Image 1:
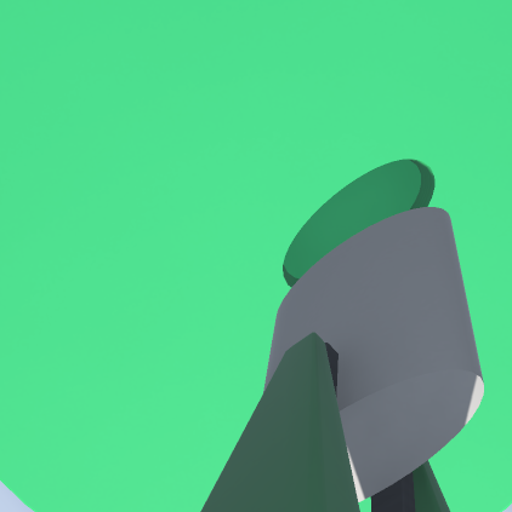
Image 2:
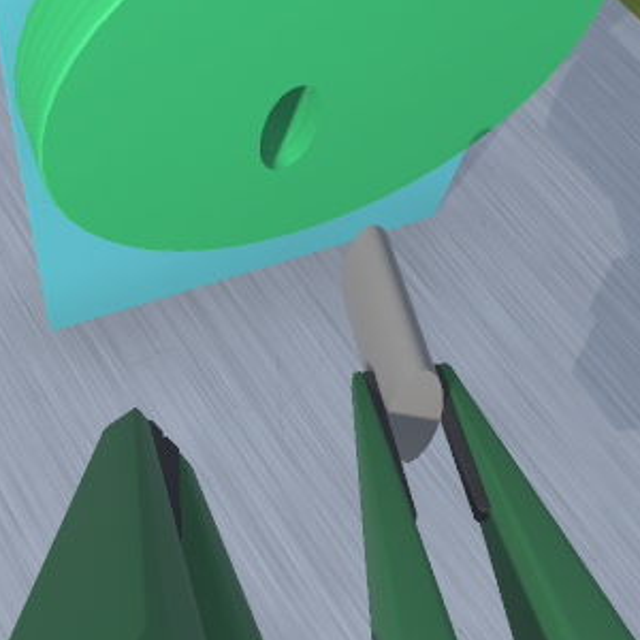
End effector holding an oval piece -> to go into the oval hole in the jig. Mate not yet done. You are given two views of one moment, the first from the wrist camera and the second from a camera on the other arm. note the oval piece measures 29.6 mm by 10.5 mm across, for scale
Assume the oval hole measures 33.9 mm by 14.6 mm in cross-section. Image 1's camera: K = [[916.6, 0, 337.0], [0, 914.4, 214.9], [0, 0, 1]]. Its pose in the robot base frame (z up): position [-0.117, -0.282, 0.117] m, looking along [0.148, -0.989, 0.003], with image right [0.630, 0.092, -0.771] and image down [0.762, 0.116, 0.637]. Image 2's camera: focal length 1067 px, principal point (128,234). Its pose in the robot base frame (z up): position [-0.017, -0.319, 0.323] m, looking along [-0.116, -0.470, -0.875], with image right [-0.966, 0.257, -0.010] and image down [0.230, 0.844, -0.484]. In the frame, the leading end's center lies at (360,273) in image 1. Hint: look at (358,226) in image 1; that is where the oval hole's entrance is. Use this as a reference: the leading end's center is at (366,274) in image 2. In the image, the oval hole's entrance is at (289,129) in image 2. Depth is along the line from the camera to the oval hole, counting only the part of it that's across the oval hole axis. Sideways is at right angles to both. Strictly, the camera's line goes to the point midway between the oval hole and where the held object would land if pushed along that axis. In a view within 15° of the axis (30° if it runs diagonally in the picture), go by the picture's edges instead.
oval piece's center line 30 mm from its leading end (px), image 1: (359,406)
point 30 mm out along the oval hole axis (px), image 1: (374,243)
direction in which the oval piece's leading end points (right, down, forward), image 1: [0.03, -0.42, 0.91]
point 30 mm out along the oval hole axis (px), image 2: (341,236)
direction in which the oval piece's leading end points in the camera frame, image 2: [-0.07, -0.70, 0.71]
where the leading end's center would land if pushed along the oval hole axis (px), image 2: (290,119)
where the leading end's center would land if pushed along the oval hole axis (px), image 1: (341,241)
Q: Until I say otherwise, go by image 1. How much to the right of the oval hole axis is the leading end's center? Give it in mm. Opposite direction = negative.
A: -3.1
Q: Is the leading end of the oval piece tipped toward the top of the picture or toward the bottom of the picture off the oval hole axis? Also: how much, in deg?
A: up, 21 deg
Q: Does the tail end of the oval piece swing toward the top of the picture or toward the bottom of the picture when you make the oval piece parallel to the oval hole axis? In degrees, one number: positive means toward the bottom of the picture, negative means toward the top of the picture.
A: -21
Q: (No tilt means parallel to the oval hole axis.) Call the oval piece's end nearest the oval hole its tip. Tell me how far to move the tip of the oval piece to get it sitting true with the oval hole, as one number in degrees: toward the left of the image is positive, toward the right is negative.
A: 5°
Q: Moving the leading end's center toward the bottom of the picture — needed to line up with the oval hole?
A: no
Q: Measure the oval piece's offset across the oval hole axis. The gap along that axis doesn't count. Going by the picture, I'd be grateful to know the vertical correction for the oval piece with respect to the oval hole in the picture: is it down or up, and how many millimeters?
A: Up, 2.9 mm
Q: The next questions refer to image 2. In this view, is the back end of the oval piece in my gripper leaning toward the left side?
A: Yes
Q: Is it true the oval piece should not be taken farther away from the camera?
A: No
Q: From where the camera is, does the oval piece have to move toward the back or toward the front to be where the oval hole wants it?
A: back
